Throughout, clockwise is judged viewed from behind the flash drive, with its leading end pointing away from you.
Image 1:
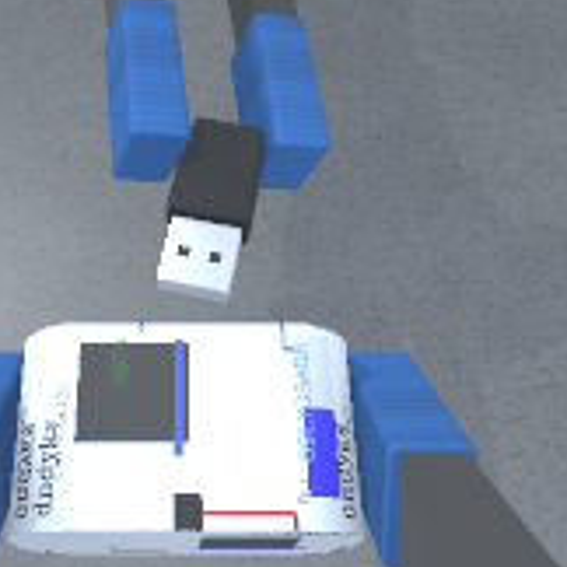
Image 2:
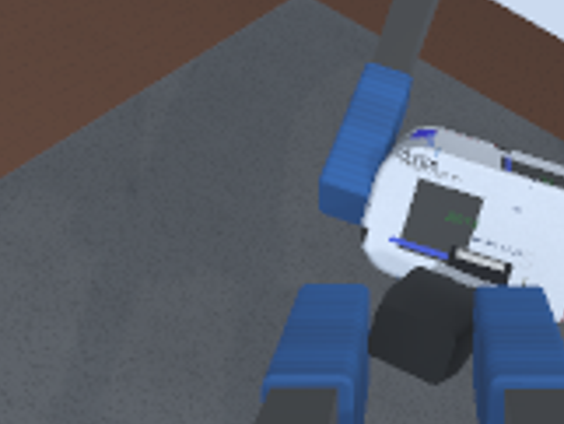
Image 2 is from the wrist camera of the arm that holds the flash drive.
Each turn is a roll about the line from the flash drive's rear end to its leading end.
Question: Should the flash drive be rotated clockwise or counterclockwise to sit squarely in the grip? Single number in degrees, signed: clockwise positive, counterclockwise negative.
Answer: -18
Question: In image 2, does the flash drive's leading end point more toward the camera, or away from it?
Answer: away
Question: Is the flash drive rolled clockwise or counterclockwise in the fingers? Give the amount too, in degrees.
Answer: clockwise, 18°
